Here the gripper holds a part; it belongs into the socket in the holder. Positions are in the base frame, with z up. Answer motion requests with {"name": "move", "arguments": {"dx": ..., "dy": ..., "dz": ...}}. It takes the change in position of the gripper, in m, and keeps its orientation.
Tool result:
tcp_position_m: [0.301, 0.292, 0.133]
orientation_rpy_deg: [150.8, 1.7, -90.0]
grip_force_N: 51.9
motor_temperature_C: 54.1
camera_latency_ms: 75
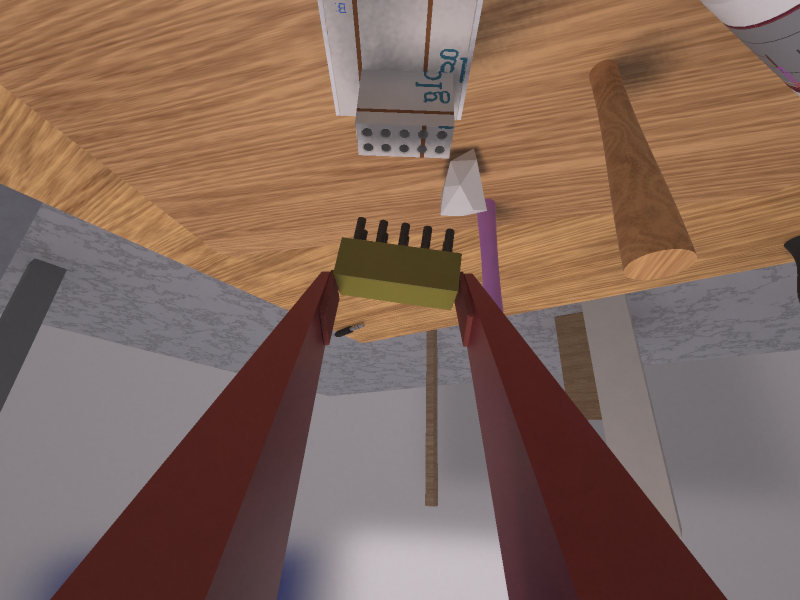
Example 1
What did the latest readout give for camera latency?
75 ms

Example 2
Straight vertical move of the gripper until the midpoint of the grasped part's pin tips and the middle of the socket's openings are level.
{"name": "move", "arguments": {"dx": 0.000, "dy": 0.000, "dz": -0.050}}
